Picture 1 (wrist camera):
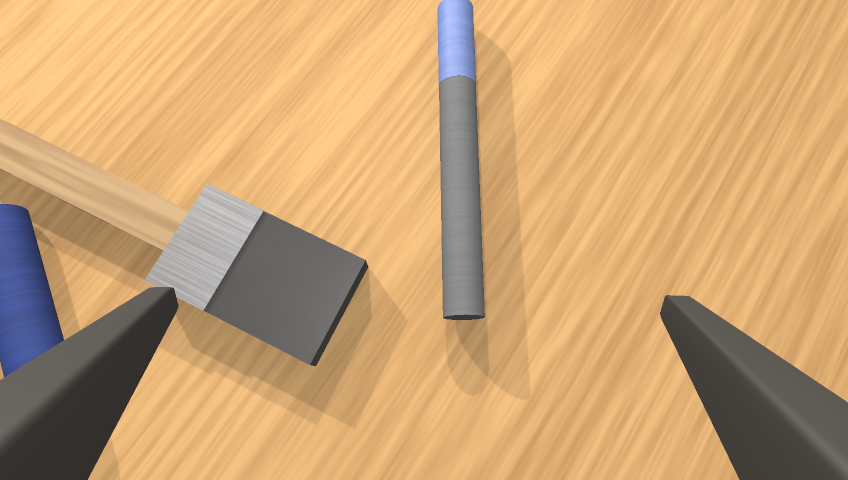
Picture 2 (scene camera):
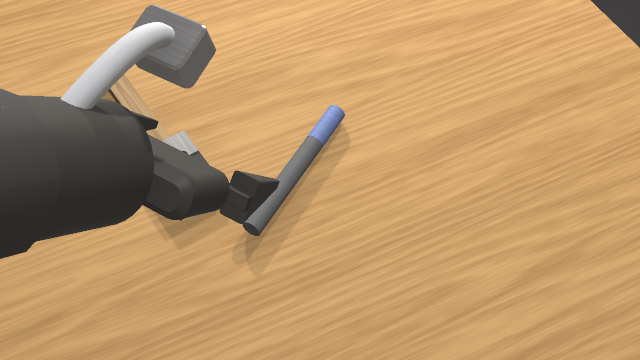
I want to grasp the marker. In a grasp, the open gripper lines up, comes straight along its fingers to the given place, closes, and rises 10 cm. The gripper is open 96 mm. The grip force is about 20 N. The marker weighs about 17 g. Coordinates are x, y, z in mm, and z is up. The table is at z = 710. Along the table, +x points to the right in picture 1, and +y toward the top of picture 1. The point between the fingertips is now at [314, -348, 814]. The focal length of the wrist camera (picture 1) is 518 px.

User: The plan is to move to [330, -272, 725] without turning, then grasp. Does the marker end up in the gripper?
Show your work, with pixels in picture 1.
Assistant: Open fingertips: [341, 147] and [579, 151]
Their height above the table: 15 mm
Way in: clear.
The fingers overlap it by 4 mm from their tips.
They meet a corner or a slope.
That's too steep for friction to hold.
Answer: No.

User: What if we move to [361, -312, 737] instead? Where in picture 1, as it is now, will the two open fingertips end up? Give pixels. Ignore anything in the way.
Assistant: [417, 234] and [682, 238]

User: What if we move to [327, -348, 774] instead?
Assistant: [291, 321] and [644, 327]

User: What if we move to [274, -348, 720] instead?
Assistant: [183, 339] and [442, 343]

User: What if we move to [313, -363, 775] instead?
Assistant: [235, 378] and [600, 383]

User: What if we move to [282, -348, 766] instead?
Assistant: [140, 324] and [475, 330]

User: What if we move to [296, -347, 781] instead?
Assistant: [166, 315] and [536, 320]

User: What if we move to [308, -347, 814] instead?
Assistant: [150, 290] and [634, 297]
